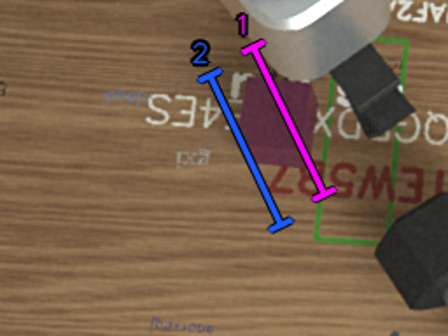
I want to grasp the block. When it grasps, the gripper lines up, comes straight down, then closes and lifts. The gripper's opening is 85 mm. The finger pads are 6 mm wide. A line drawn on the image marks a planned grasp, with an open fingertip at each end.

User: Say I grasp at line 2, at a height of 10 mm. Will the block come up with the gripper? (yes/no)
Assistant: no
